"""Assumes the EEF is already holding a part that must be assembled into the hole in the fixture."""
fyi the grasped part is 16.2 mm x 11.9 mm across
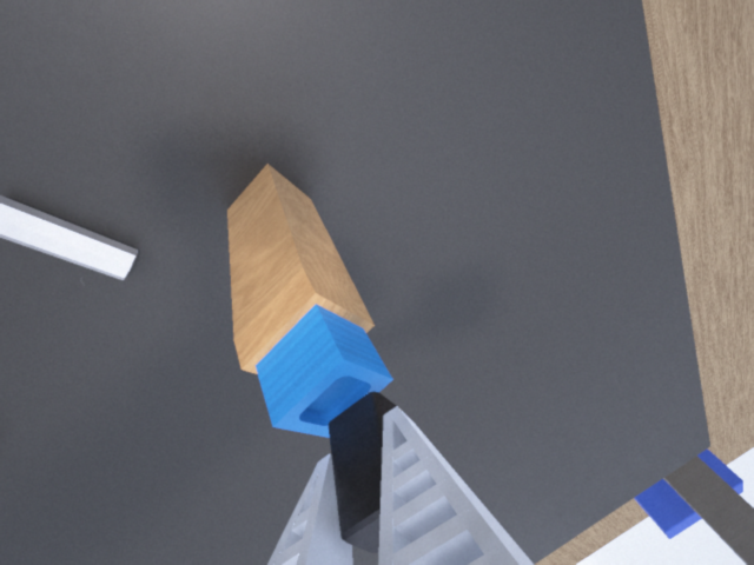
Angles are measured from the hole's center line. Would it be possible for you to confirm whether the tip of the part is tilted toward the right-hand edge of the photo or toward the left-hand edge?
It is tilted toward the right-hand edge.
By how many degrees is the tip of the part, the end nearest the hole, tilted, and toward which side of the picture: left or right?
11° to the right
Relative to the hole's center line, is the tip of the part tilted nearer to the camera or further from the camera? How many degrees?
Further, 12 deg
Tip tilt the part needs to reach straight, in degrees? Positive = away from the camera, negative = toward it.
-12°
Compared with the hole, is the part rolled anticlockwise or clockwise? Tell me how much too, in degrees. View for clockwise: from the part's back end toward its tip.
Clockwise, 4 deg
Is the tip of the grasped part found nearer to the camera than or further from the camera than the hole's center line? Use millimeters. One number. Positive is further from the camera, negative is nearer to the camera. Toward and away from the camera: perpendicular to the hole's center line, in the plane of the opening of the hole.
3
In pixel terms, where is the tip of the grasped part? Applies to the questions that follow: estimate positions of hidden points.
(363, 415)
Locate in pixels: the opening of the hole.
(335, 402)
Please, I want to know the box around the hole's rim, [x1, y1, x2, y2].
[294, 373, 375, 427]
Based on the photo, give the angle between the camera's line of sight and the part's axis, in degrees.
50 deg
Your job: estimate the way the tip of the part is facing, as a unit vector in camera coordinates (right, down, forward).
[-0.19, -0.52, 0.83]
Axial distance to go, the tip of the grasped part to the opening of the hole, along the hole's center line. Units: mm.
5 mm
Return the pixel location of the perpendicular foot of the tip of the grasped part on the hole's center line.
(342, 418)
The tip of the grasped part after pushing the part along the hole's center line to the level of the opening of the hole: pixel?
(356, 399)
